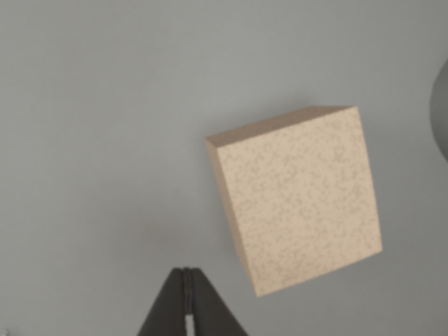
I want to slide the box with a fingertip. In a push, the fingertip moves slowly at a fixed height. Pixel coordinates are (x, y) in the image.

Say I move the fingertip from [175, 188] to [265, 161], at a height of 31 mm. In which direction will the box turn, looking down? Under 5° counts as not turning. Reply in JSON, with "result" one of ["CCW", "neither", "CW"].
{"result": "CW"}
